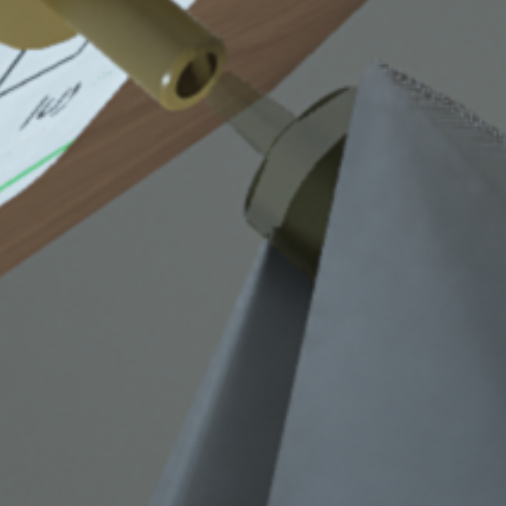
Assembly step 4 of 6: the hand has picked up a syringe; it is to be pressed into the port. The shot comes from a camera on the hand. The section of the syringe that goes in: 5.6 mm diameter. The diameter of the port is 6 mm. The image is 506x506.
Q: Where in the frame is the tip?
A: (220, 88)

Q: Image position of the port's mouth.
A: (196, 75)

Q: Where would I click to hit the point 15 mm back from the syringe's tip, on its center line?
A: (321, 170)

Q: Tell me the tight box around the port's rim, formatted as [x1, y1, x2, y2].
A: [175, 52, 217, 98]

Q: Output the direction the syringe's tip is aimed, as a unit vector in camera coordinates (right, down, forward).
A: [-0.73, -0.59, 0.35]

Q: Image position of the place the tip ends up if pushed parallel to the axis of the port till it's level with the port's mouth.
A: (205, 75)

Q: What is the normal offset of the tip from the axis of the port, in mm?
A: 1.5 mm
